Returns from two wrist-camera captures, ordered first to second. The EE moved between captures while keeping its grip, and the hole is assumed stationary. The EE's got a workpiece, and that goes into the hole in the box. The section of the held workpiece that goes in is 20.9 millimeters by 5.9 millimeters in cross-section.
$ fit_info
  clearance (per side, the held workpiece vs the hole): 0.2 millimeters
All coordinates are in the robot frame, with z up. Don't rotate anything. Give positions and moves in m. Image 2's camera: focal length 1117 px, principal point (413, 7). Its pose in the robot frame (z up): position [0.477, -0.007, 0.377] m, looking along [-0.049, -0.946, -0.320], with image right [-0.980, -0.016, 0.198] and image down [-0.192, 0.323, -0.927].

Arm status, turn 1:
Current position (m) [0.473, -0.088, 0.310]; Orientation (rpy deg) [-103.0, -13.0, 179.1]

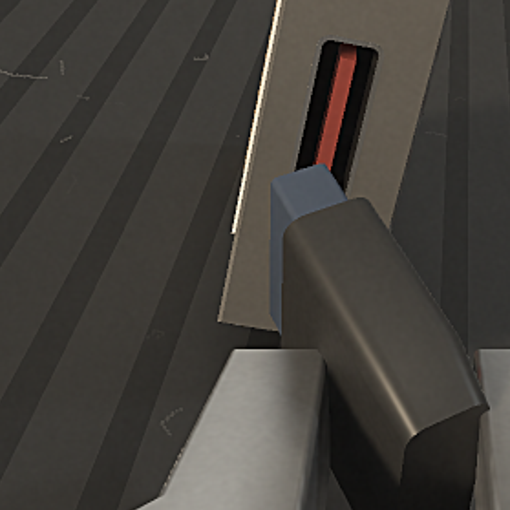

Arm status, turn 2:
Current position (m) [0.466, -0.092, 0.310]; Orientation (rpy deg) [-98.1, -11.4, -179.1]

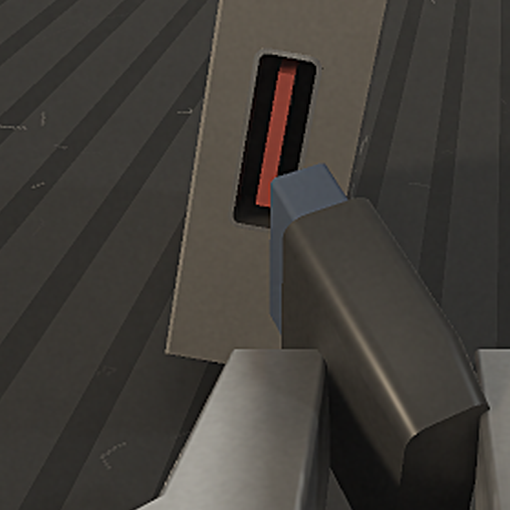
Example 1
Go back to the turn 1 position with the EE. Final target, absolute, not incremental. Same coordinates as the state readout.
[0.473, -0.088, 0.310]
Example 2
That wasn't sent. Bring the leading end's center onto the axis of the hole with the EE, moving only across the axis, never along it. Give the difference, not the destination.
[0.005, 0.000, 0.004]
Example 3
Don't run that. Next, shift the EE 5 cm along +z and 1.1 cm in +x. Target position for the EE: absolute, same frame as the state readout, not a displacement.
[0.477, -0.092, 0.360]
